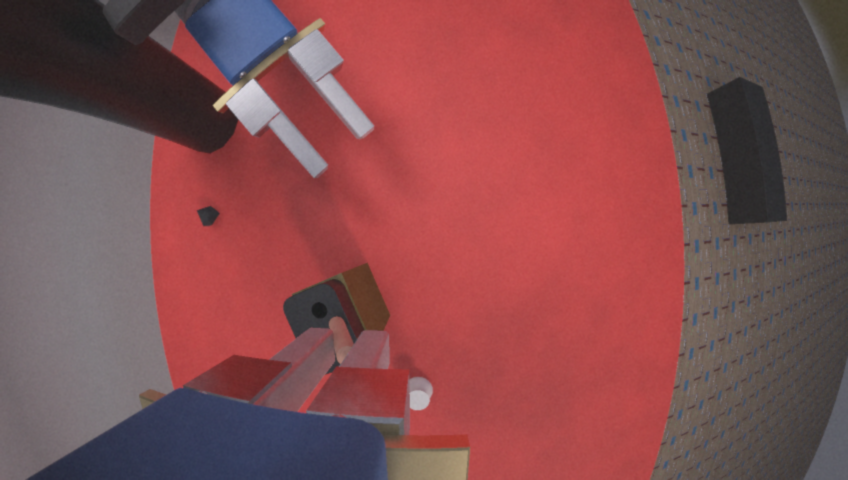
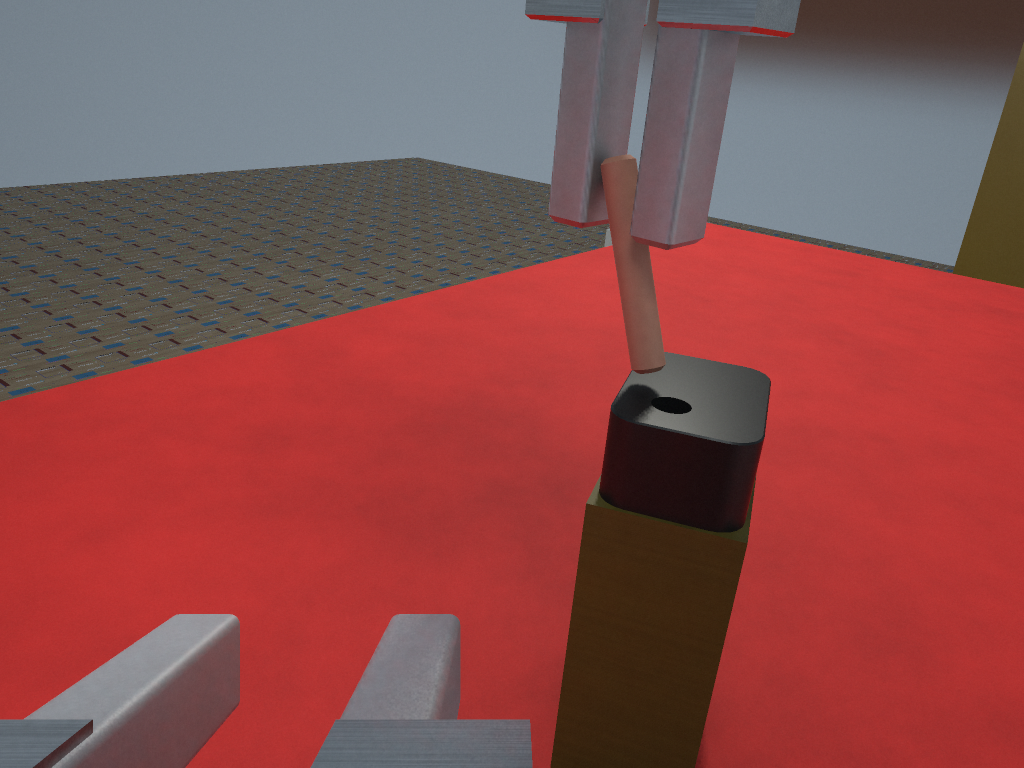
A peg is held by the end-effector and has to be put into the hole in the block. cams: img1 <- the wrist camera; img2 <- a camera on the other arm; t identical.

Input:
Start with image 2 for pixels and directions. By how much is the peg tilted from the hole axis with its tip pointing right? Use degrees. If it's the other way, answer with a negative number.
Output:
17

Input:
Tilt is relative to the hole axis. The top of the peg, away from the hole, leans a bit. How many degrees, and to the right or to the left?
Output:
17° to the left

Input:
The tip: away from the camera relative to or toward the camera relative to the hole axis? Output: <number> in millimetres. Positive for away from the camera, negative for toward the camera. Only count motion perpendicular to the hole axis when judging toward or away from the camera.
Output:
10.9

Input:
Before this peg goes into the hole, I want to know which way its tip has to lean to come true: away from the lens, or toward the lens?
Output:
Away from the lens

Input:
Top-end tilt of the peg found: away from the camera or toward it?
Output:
The top end is tilted 10° away from the camera.
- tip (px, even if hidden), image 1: (336, 323)
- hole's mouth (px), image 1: (319, 310)
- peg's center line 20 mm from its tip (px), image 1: (339, 333)
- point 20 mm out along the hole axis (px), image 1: (307, 318)
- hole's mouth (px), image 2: (671, 405)
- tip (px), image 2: (649, 371)
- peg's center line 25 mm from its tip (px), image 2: (634, 273)
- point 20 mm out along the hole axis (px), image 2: (685, 327)
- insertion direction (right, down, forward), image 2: [-0.08, 0.92, 0.39]
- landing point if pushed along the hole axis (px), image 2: (647, 384)
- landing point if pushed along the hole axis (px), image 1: (338, 322)

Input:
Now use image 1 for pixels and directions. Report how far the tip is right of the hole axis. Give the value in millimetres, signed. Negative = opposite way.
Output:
11.1

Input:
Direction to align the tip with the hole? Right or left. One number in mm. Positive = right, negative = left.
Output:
-11.1
